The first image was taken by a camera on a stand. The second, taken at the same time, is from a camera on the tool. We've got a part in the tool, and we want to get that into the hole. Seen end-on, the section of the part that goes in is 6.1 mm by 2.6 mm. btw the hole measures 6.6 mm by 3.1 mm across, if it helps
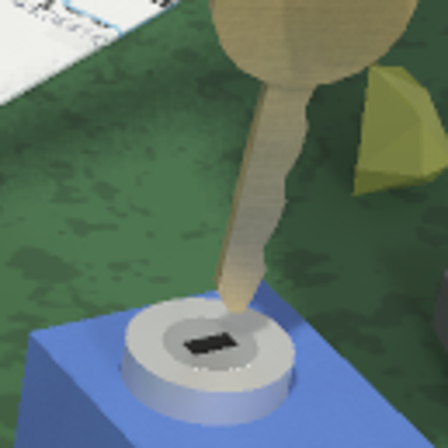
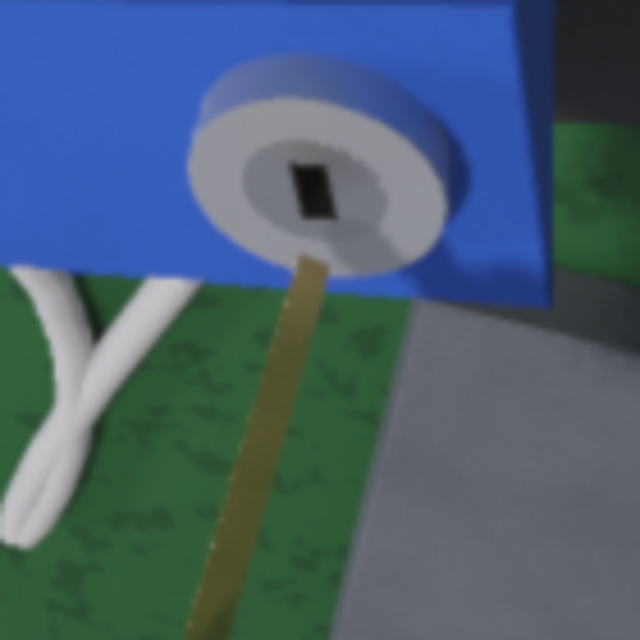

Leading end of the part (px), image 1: [234, 305]
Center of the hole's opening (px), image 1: [210, 344]
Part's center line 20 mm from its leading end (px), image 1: [268, 172]
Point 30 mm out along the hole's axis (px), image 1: [247, 130]
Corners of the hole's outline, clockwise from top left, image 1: [181, 343], [226, 332], [239, 345], [193, 356]
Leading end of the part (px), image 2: [313, 265]
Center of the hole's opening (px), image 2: [313, 191]
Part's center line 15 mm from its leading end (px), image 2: [262, 439]
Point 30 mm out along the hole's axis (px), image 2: [248, 566]
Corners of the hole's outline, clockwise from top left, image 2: [288, 162], [326, 164], [338, 220], [301, 217]
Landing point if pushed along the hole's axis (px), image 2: [321, 215]
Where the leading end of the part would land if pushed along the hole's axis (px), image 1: [228, 339]
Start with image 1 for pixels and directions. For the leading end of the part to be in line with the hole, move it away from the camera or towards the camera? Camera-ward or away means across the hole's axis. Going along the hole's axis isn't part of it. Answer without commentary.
Towards
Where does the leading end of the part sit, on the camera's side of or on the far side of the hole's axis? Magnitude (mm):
2 mm to the far side
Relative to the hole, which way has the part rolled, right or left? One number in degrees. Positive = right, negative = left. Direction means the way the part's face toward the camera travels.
-21
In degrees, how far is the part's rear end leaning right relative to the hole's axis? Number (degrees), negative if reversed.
3
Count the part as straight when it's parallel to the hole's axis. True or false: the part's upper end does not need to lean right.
true
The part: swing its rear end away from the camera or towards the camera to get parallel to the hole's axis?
Away
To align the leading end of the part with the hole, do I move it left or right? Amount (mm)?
2 mm left
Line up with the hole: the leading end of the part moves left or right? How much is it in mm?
2 mm left
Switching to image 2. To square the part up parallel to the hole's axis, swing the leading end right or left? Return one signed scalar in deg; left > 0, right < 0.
6
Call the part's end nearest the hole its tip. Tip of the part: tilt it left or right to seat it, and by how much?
Left by 6°
